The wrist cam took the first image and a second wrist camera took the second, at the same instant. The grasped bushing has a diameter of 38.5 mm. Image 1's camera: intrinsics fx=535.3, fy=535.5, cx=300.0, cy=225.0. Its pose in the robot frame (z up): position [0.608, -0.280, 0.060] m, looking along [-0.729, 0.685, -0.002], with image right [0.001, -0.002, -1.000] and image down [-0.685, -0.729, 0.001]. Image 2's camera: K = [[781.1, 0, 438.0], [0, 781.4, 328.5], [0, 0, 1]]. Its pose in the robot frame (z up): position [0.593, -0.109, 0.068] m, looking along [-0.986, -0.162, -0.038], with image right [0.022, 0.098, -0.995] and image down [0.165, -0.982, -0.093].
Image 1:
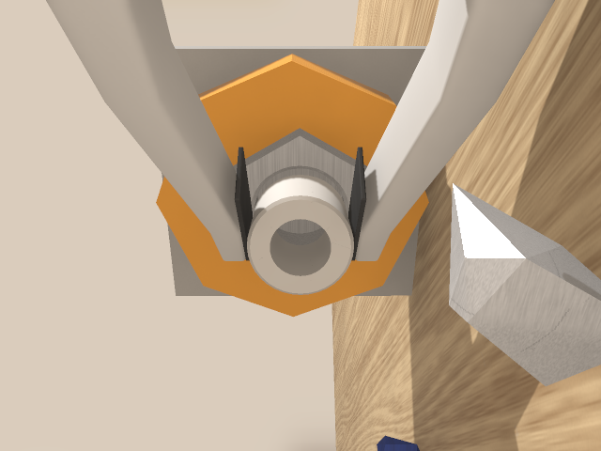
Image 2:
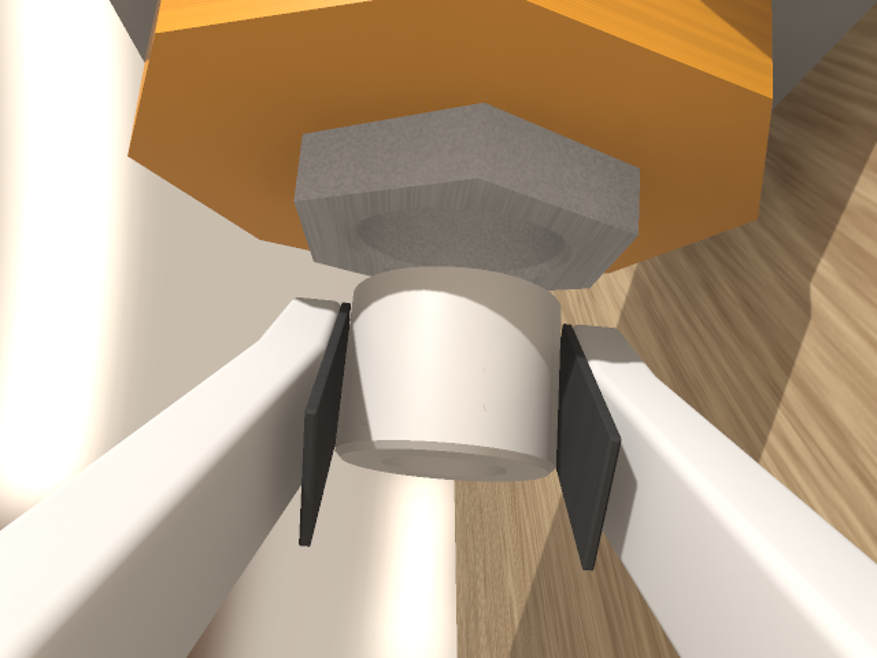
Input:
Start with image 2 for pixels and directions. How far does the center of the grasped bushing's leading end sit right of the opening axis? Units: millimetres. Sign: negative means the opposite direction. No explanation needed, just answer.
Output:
0.4

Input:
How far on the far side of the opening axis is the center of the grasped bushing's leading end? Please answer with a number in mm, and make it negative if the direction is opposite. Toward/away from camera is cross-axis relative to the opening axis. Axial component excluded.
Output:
-1.8

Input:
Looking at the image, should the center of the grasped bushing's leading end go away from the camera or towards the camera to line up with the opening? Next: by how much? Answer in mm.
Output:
away, 1.8 mm

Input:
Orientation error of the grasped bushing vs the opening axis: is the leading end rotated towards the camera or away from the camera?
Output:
away
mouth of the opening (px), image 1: [299, 213]
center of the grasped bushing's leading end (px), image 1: [300, 220]
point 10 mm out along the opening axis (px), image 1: [299, 222]
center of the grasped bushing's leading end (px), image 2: [456, 306]
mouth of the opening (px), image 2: [459, 250]
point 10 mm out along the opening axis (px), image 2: [455, 300]
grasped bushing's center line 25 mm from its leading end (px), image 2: [446, 439]
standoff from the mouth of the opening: 11.5 mm
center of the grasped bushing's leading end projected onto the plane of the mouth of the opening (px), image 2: [461, 247]
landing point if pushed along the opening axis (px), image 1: [300, 209]
